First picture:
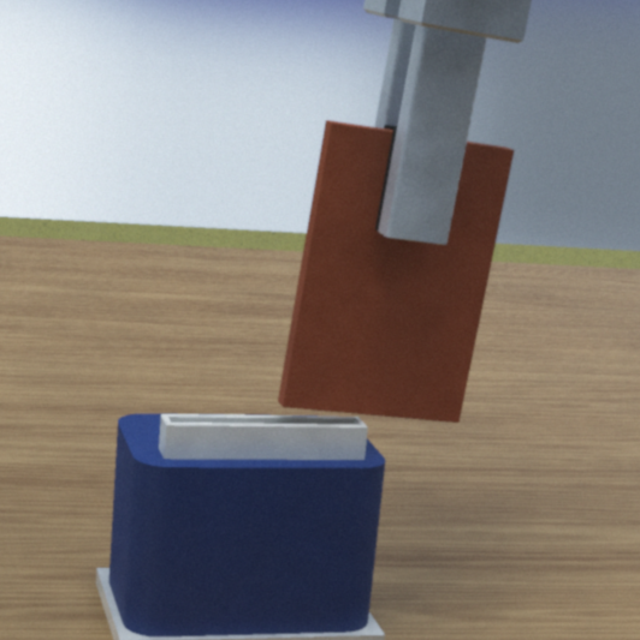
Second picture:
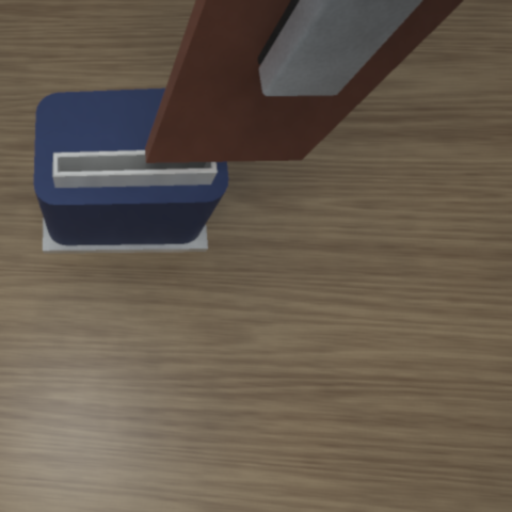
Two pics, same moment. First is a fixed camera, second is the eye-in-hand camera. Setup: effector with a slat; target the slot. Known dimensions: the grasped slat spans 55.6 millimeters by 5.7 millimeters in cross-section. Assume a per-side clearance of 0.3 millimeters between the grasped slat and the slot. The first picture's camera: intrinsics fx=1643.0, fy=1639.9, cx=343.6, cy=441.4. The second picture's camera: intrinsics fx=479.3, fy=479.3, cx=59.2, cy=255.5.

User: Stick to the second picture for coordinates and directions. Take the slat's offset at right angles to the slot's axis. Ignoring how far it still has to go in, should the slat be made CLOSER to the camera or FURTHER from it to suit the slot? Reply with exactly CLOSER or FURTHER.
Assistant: CLOSER
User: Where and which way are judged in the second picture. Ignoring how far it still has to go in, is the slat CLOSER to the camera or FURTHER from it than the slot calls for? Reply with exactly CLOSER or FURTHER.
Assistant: FURTHER
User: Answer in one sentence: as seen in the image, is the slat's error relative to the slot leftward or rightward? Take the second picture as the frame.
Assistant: Its error is rightward.
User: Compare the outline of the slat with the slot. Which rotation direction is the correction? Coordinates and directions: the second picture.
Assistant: Clockwise
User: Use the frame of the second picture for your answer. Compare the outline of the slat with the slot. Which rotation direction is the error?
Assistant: Counterclockwise
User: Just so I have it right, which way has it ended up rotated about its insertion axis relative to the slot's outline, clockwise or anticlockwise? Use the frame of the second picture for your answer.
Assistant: Anticlockwise
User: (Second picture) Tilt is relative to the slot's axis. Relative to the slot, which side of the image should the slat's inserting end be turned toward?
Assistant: Right
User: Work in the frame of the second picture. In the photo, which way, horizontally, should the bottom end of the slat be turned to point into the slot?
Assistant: Right
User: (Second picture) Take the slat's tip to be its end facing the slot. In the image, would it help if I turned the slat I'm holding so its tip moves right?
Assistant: Yes
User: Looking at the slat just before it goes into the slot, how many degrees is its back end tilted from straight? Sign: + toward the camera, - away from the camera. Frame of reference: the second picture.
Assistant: -2°
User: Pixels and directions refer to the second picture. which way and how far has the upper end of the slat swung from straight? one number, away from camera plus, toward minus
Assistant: +2°
